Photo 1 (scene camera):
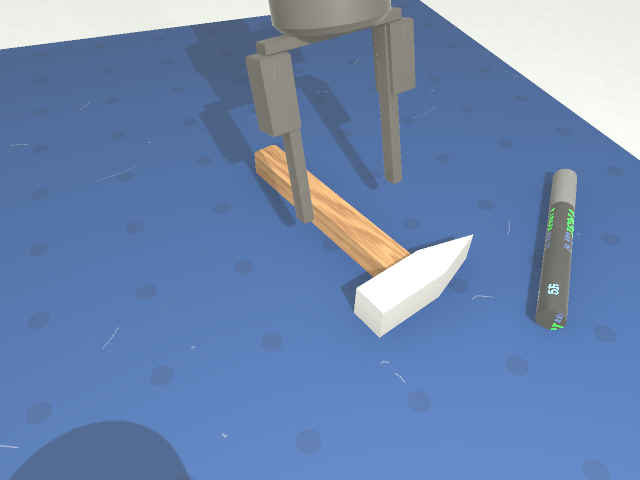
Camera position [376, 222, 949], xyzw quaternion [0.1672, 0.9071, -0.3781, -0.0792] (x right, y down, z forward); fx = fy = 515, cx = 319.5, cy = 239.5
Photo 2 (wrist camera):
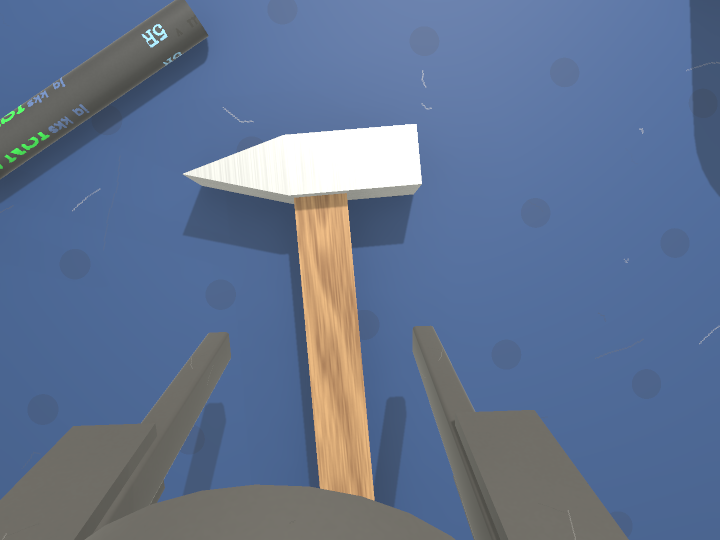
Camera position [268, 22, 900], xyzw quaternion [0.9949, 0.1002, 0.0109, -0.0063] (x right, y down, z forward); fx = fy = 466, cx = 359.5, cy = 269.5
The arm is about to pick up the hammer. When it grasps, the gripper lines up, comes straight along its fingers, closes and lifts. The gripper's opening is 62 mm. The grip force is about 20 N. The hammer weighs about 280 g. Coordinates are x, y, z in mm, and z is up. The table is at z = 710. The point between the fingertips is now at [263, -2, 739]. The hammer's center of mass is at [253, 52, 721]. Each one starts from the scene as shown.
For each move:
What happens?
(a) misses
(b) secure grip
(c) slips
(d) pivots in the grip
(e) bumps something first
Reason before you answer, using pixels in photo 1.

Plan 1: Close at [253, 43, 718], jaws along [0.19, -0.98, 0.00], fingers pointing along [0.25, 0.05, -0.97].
Open fingertips: [364, 237] and [427, 301]
Their height above the table: 8 mm
Way in: a finger hits the hammer at [370, 221].
Answer: e

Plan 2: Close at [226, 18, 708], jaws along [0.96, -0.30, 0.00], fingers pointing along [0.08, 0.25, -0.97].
Open fingertips: [365, 243] and [457, 239]
Their height above the table: -2 mm
Way in: a finger hits the hammer at [361, 214].
Answer: e
